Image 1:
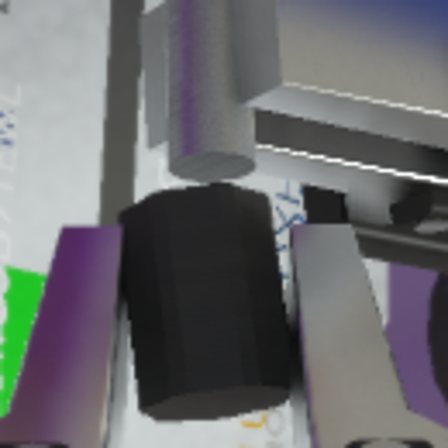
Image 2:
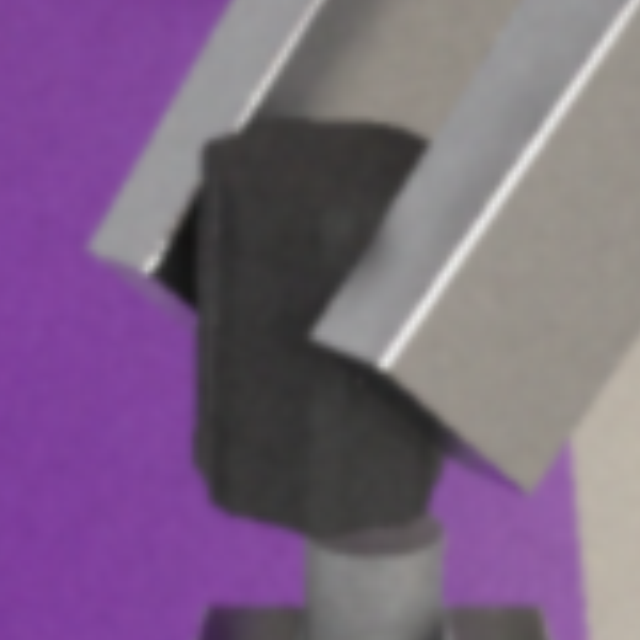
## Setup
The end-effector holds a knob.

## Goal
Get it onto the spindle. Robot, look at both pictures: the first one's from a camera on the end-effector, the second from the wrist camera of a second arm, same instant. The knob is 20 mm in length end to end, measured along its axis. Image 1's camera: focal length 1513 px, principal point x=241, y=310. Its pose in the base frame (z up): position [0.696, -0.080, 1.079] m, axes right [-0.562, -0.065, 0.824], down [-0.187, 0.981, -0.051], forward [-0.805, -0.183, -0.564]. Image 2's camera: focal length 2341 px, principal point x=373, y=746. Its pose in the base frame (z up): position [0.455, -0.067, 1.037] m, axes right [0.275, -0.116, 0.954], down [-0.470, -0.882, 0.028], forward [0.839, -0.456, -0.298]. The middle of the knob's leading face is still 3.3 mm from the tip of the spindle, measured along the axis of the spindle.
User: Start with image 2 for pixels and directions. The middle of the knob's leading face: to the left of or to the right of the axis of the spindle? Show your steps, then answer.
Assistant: Leading end at x=318, y=480, spindle at x=373, y=528
Gap along the axis ≈ 3.3 mm
Pushed straight on, it lands at x=318, y=530
Its miss has a component of 54.7 px left
Scale that way ≈ 16.37 px/mm
Offset = 54.7 / 16.37 = 3.3 mm
Answer: left

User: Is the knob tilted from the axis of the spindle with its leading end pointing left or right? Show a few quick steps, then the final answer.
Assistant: Leading end at x=318, y=480
10 mm back along its center line: x=327, y=325
If it were straight, that would be at x=316, y=321
The difference has a component of 10.8 px right
At about 17.2 px/mm, that's 10.8 / 17.2 = 0.6 mm
Its rear end leans asin(0.6 / 10) = 3° that way, so its leading end points left
Answer: left

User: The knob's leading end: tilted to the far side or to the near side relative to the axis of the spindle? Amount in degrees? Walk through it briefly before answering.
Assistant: If it were straight, the knob would be seen about 67° from end-on
It's seen about 63° from end-on
Its rear end leans 67 - 63 = 4° to the near side, so its leading end points to the far side
Answer: far side, 4 deg
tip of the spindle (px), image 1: x=212, y=167
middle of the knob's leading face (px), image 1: x=193, y=209
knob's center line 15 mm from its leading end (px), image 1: x=212, y=355
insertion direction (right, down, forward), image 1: [-0.04, -0.97, 0.25]
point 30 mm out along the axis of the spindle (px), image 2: x=374, y=27
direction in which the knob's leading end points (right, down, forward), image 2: [-0.07, 0.83, 0.55]
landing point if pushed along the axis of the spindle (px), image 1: x=192, y=177
